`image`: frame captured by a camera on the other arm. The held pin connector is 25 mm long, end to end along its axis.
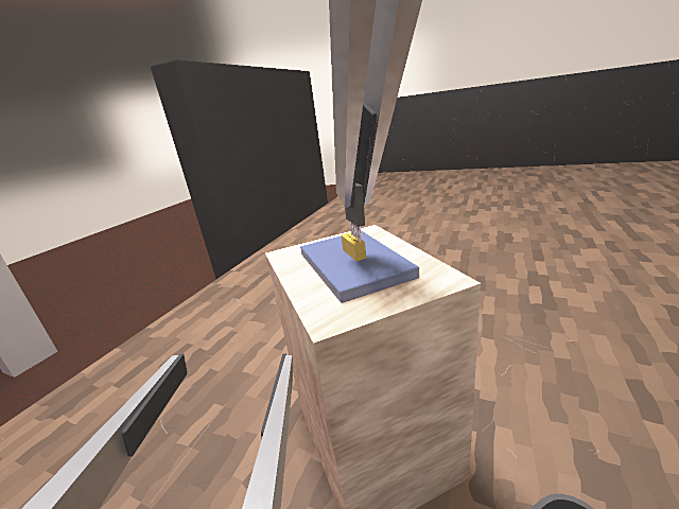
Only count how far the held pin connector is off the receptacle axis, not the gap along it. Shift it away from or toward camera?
Away
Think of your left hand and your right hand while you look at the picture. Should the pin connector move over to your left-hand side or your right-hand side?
It should move over to the left-hand side.
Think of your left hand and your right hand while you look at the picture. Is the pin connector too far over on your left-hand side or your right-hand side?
It's too far over on the right-hand side.
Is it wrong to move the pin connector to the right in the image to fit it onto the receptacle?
Yes
